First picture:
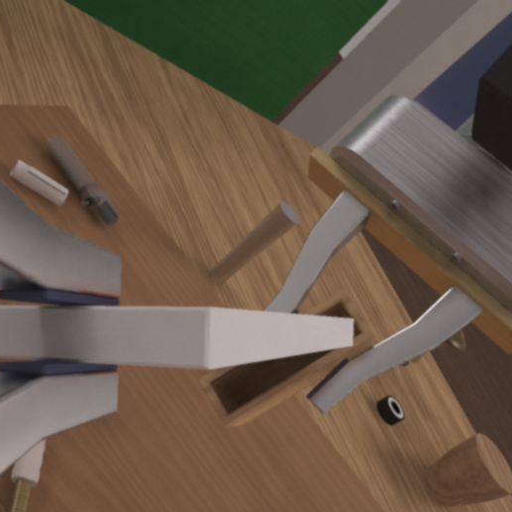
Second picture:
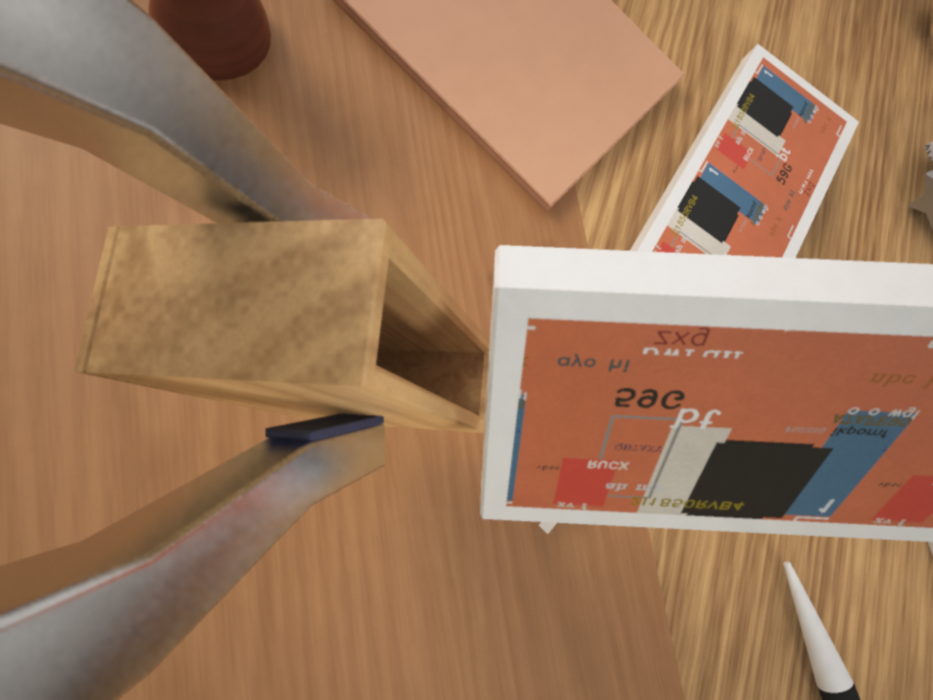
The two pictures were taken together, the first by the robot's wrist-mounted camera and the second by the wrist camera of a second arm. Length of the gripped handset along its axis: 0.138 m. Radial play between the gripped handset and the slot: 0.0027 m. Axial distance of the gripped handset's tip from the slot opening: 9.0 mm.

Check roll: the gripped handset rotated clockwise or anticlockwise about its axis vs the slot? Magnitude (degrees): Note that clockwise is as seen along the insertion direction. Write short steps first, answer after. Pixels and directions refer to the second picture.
Across its tip, its midline runs from (485, 424) to (487, 385)
Matched to the slot, that would run from (485, 429) to (487, 378)
So it's rolled about 35° clockwise
Answer: 35° clockwise
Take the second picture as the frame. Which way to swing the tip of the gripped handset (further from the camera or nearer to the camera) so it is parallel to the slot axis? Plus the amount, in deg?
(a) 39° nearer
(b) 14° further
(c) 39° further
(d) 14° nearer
b
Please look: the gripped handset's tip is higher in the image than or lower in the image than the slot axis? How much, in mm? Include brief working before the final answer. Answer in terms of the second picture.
Tip at (486, 404), slot at (449, 356)
Gap along the axis ≈ 9.0 mm
Pushed straight in, it lands at (437, 401)
Its miss has a component of 45.0 px toward the bottom of the picture
Scale that way ≈ 5.4 px/mm
Offset = 45.0 / 5.4 = 8.3 mm
Answer: 8.3 mm lower
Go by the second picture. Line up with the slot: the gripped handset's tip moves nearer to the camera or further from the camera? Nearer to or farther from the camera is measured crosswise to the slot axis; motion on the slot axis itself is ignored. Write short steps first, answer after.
Tip at (486, 404), slot at (449, 356)
Gap along the axis ≈ 9.0 mm
Pushed straight in, it lands at (437, 401)
Its miss has a component of 9.8 px nearer to the camera
Scale that way ≈ 1.59 px/mm
Offset = 9.8 / 1.59 = 6.2 mm
Answer: Further
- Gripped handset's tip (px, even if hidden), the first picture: (279, 330)
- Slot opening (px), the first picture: (283, 358)
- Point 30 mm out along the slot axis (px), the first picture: (274, 349)
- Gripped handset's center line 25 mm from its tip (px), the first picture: (259, 330)
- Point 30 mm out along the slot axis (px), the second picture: (610, 362)
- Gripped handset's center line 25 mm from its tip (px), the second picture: (628, 410)
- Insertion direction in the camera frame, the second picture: [-0.97, -0.03, 0.25]
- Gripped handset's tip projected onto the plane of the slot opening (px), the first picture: (281, 333)
